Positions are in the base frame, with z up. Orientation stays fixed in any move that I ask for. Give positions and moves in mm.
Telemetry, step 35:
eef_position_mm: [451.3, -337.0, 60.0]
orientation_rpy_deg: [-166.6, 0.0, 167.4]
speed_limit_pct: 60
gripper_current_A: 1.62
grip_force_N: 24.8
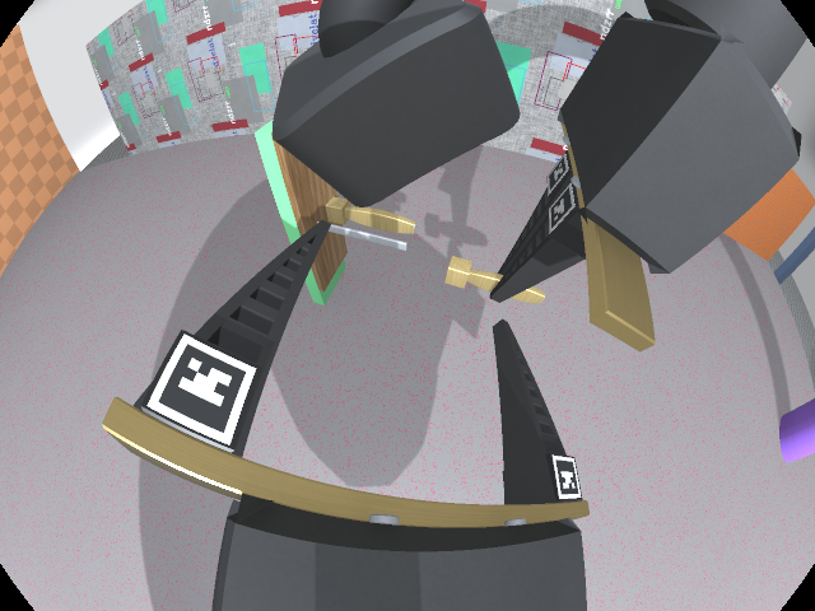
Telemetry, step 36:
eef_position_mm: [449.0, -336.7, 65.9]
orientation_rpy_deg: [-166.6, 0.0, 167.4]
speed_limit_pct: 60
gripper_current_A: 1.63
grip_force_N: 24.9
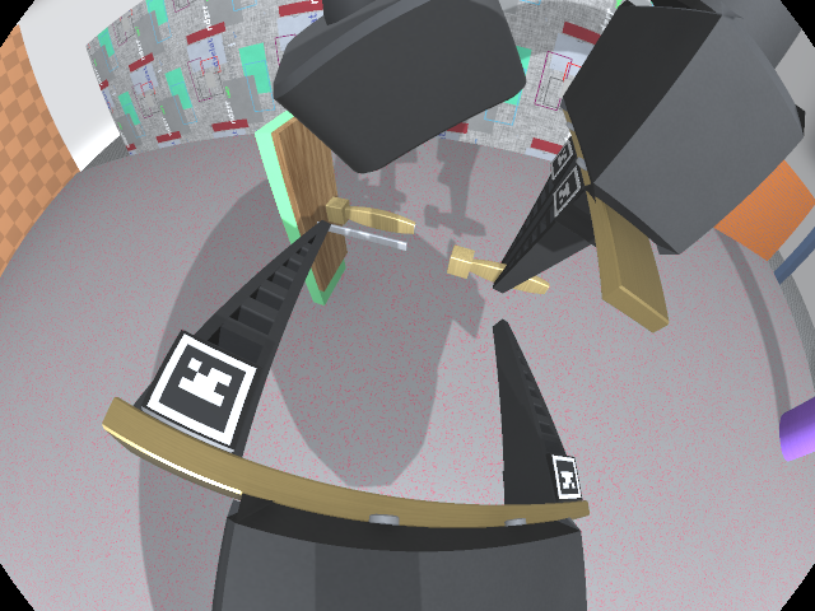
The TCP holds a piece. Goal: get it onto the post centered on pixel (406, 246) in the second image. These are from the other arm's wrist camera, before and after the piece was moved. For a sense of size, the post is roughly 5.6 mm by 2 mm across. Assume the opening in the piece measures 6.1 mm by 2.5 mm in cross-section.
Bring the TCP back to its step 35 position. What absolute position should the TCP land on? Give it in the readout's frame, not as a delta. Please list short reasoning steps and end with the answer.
Now at [449.0, -336.7, 65.9]
Move by [2.3, -0.3, -5.9]
x: 449.0 + 2.3 = 451.3
y: -336.7 - 0.3 = -337.0
z: 65.9 - 5.9 = 60.0
So: [451.3, -337.0, 60.0]
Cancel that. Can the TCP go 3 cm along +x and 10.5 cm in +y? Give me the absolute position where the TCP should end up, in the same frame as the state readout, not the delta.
[479.0, -231.7, 65.9]
